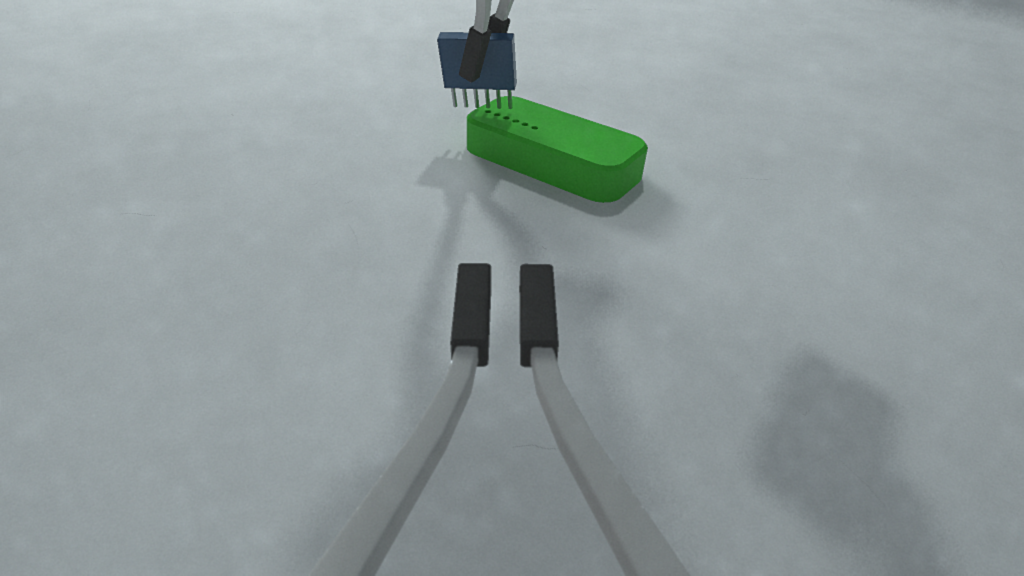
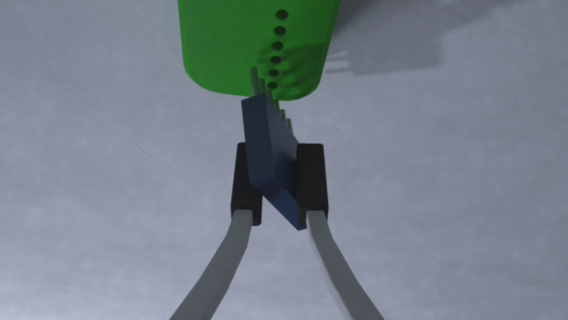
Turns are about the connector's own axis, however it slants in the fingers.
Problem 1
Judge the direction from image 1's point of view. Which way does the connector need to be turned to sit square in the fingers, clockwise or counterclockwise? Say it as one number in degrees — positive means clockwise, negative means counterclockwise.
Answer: +22
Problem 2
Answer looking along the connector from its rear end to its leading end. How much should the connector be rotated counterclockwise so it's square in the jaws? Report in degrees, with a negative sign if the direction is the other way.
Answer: -22
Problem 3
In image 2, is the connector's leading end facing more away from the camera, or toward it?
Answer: away
